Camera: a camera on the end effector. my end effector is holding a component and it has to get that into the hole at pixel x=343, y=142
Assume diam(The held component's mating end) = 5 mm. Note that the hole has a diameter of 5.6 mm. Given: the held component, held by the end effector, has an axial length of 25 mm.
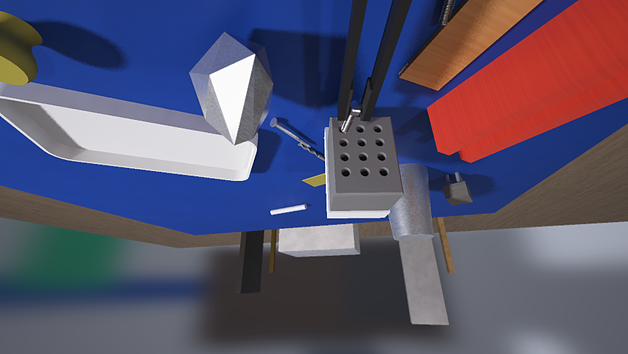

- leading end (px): [344, 129]
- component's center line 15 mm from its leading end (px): [351, 116]
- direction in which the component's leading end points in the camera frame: [-0.14, 0.36, 0.92]
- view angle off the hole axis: 33 degrees
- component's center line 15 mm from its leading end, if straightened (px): [347, 115]
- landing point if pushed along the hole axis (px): [343, 136]

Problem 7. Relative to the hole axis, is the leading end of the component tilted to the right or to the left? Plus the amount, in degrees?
9 degrees left

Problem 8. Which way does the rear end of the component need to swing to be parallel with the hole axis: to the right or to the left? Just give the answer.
left

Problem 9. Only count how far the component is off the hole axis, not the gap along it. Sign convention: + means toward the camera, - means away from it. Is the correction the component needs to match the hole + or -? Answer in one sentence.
The correction is +.

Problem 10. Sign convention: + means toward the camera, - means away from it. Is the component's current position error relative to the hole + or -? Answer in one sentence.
The error is -.
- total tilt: 9 degrees
